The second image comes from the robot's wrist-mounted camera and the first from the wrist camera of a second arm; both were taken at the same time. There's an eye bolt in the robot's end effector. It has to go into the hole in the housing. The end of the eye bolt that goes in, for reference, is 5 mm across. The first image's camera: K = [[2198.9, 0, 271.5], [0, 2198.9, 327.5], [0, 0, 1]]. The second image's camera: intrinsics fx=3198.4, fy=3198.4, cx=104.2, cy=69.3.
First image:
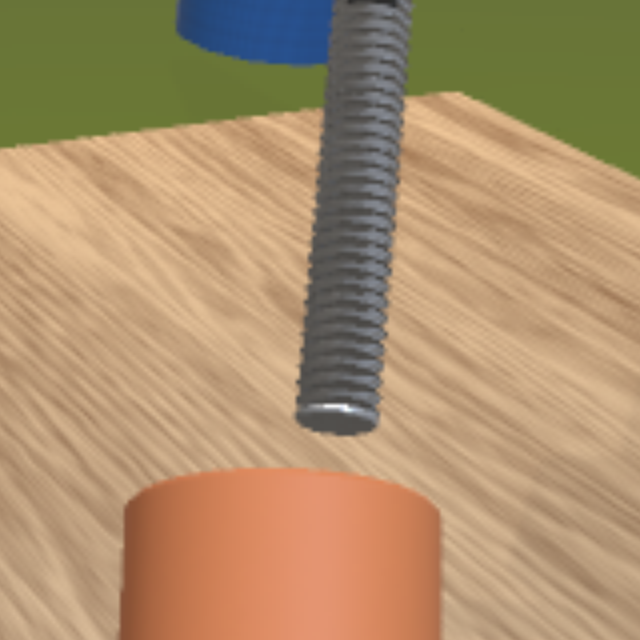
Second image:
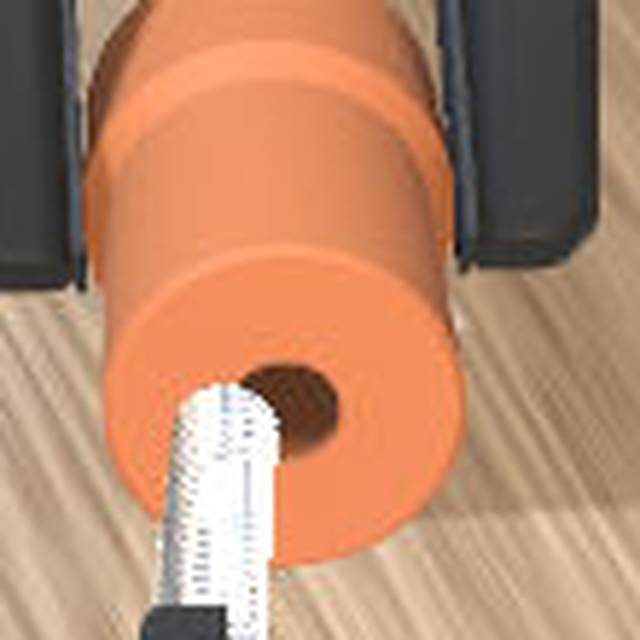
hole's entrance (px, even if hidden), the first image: [282, 509]
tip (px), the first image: [336, 423]
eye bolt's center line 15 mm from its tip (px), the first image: [357, 181]
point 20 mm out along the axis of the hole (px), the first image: [290, 185]
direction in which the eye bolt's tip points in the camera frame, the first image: [-0.09, 0.94, -0.33]
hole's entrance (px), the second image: [284, 413]
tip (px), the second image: [225, 428]
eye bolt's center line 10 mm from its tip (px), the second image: [214, 536]
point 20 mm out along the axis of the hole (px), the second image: [301, 636]
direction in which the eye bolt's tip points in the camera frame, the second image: [0.08, -0.38, 0.92]
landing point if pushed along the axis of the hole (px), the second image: [223, 382]
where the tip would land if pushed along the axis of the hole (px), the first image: [335, 502]
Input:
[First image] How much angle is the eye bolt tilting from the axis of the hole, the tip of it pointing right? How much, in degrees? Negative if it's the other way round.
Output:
-4
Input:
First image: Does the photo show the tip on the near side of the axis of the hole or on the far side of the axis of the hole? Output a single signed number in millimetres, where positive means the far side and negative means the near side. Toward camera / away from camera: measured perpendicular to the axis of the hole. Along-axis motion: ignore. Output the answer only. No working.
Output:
-2
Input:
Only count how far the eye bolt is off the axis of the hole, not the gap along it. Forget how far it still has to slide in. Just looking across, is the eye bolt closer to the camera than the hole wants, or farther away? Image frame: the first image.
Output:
closer
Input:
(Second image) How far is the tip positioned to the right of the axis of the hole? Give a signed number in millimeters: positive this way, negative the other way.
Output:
-3
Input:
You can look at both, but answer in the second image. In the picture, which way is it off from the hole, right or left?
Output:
left
